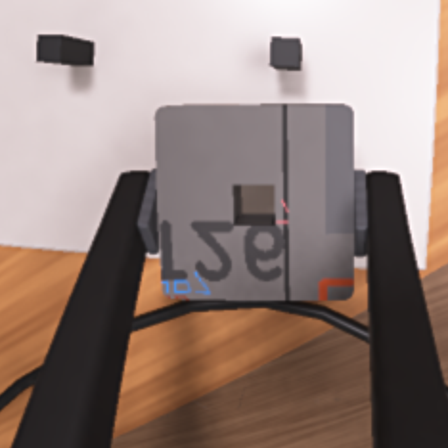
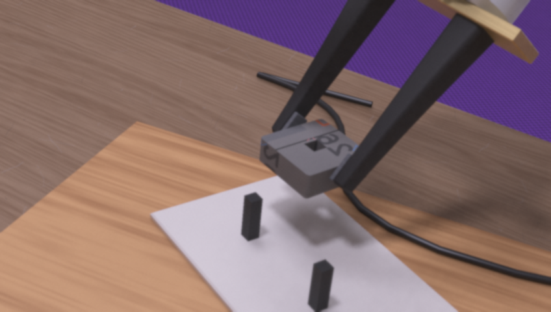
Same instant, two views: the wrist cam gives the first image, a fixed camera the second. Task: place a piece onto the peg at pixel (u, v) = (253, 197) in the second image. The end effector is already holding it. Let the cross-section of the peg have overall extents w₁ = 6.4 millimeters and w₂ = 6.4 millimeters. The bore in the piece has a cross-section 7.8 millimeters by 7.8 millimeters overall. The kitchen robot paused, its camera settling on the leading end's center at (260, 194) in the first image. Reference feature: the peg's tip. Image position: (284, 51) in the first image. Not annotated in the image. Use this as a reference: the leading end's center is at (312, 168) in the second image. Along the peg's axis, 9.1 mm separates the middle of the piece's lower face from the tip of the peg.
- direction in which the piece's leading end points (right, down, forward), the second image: [-0.09, 0.84, 0.53]
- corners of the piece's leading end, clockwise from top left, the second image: (257, 159), (318, 140), (368, 177), (305, 199)
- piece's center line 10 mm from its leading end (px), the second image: (314, 150)
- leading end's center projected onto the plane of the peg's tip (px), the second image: (310, 184)
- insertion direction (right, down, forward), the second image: [-0.09, 0.84, 0.53]
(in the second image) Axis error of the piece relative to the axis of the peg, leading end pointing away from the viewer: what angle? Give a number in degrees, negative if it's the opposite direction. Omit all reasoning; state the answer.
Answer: 0
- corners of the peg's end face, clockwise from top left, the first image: (270, 36), (299, 37), (298, 66), (269, 65)
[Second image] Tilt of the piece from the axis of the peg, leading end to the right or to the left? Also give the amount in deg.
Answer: 0°
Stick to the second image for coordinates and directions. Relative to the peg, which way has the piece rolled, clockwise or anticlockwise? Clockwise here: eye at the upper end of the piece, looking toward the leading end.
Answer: anticlockwise
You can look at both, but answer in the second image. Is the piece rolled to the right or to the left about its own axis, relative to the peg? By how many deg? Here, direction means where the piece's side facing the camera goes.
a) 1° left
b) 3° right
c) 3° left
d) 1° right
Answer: b
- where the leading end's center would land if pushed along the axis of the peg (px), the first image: (264, 188)
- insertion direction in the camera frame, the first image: [-0.03, -0.10, 0.99]
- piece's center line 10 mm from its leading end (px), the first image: (255, 202)
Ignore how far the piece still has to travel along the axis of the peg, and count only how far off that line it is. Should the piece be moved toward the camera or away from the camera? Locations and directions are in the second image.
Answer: toward the camera
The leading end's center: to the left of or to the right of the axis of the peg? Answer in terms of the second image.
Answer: right
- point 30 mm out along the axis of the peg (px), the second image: (258, 141)
